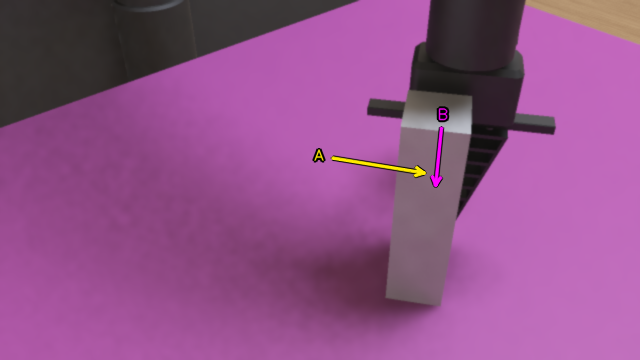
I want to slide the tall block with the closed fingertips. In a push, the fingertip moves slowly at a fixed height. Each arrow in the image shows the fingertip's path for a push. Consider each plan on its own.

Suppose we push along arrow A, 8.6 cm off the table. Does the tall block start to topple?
Yes.

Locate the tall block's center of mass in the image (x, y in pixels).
(425, 205)

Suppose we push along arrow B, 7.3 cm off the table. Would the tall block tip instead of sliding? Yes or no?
Yes
